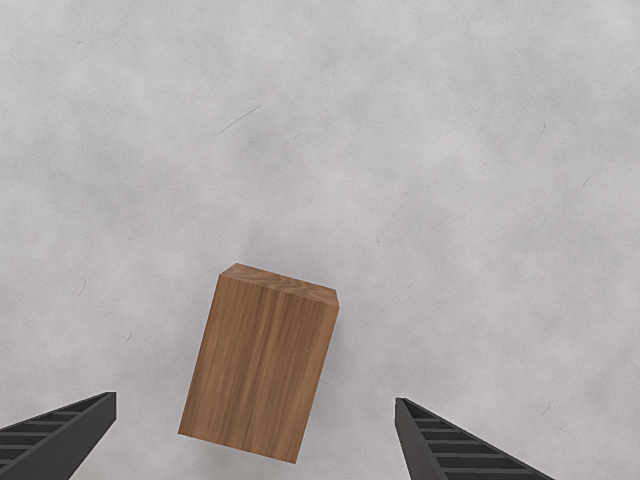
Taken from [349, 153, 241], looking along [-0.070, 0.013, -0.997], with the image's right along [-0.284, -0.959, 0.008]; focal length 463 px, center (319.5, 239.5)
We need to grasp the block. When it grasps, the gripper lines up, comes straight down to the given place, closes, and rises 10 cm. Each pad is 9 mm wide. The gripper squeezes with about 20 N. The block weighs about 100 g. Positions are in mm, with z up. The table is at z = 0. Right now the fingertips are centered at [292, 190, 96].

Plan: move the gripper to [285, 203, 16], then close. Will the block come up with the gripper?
Yes.
